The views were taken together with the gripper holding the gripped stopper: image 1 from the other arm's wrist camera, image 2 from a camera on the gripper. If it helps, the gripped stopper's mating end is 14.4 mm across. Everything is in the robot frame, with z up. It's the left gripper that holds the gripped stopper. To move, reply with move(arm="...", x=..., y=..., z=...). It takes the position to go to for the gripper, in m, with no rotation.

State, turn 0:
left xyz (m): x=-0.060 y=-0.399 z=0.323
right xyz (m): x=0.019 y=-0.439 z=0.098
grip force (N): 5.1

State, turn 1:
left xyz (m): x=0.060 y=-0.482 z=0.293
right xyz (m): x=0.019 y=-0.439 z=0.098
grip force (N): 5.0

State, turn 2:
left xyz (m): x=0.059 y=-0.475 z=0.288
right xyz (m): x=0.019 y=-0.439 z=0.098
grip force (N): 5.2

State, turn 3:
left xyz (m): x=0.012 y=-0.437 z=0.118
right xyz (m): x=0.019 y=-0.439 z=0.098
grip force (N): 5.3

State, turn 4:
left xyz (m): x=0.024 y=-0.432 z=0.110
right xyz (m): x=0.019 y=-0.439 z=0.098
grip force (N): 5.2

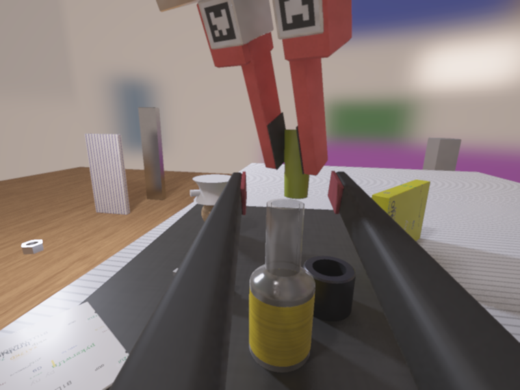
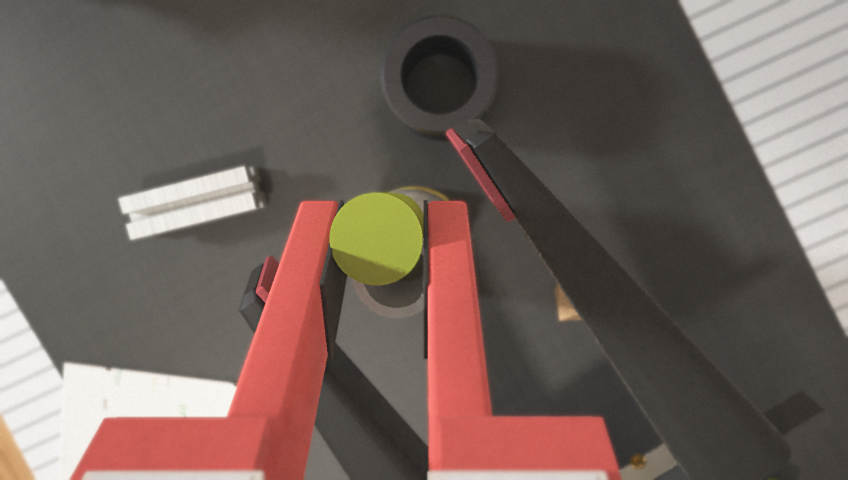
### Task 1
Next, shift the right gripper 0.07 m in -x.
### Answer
move(arm="right", x=-0.051, y=-0.439, z=0.098)
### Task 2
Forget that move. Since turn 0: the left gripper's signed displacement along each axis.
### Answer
x=0.084 y=-0.033 z=-0.213
